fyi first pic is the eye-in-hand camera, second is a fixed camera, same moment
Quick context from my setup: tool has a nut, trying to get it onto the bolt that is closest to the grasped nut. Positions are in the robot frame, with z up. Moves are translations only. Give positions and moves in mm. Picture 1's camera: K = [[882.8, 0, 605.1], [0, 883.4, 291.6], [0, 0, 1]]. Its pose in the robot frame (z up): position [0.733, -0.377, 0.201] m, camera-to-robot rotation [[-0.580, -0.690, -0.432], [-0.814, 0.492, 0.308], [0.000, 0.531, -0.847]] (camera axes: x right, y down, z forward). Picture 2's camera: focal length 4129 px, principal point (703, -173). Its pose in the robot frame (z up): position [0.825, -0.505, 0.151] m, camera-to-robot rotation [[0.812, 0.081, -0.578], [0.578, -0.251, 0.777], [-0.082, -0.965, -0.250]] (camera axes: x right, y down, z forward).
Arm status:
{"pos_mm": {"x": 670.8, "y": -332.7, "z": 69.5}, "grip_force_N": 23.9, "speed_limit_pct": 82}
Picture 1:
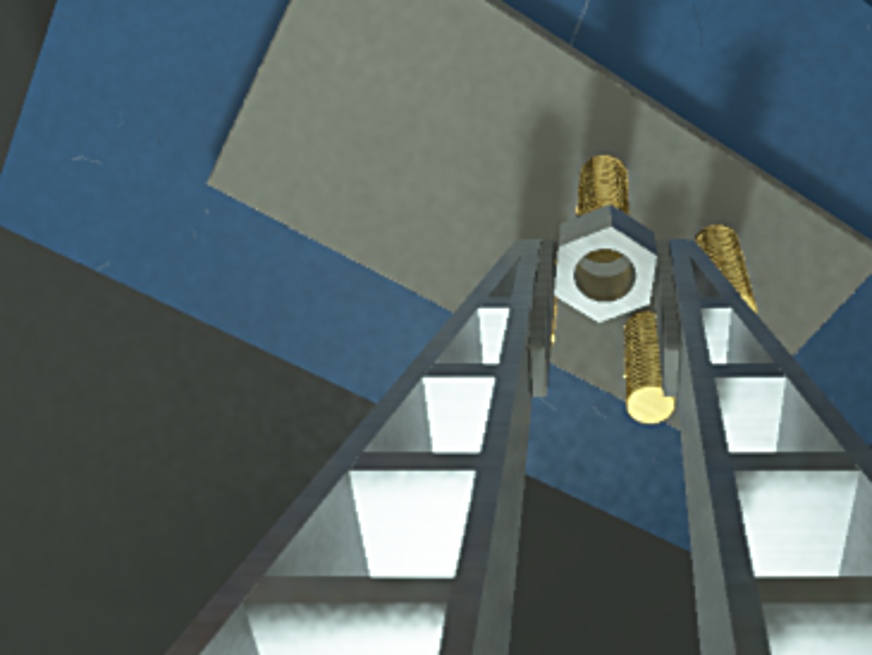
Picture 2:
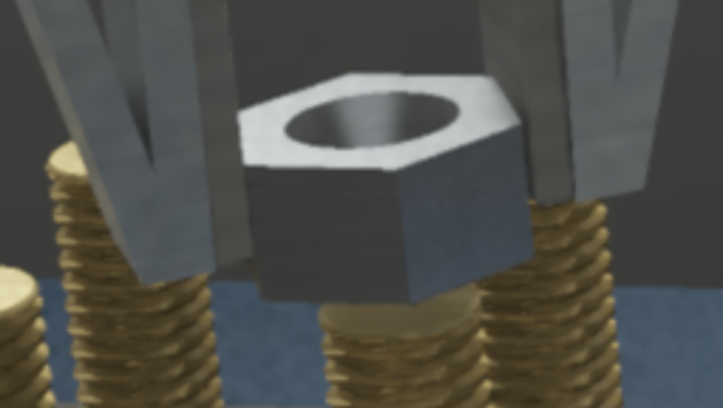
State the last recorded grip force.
23.9 N
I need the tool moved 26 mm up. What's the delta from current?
{"x": 0.0, "y": 0.0, "z": 26.0}
